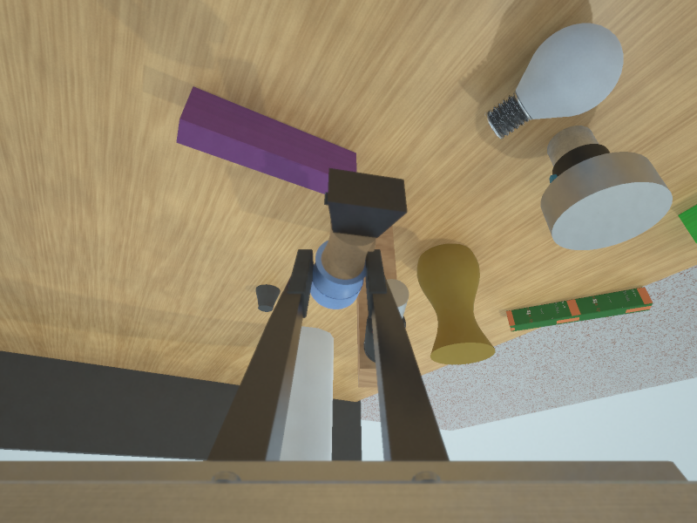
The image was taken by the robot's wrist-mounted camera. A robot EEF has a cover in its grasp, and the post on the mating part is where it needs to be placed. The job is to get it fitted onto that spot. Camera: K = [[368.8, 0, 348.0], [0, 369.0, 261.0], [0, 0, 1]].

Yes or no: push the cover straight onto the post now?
No. Swing the cover's tail end 11° to the left, pivoting on its leading end. Move the cover 2.54 cm to the right. Then guide it straight on.
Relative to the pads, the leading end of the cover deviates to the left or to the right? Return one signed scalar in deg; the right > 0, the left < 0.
-11
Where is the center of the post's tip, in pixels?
(392, 293)
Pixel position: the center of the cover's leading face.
(334, 286)
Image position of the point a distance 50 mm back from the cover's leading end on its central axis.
(359, 211)
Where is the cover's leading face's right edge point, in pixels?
(358, 290)
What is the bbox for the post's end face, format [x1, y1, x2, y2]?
[376, 279, 409, 307]
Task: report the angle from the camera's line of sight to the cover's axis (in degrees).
30°
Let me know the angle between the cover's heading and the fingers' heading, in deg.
62°
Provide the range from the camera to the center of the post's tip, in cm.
16.1 cm
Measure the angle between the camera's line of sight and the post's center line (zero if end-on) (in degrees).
30°
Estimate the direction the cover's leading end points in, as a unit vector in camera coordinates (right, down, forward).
[-0.20, 0.53, 0.82]
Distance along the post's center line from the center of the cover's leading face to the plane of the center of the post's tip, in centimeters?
0.22 cm
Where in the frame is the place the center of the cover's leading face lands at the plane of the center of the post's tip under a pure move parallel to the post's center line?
(334, 289)
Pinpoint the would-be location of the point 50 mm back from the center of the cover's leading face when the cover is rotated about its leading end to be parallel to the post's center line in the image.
(329, 207)
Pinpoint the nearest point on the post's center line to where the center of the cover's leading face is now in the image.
(393, 290)
